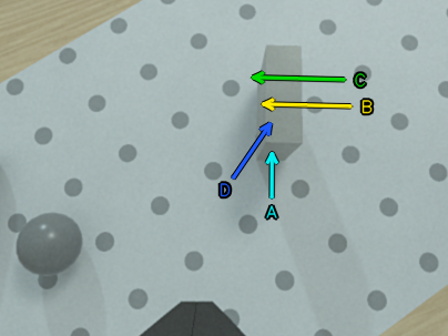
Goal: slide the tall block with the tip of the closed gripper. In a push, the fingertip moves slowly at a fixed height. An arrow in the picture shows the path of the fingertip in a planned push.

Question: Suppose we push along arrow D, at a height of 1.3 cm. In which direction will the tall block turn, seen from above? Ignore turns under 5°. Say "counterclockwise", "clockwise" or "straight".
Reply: counterclockwise
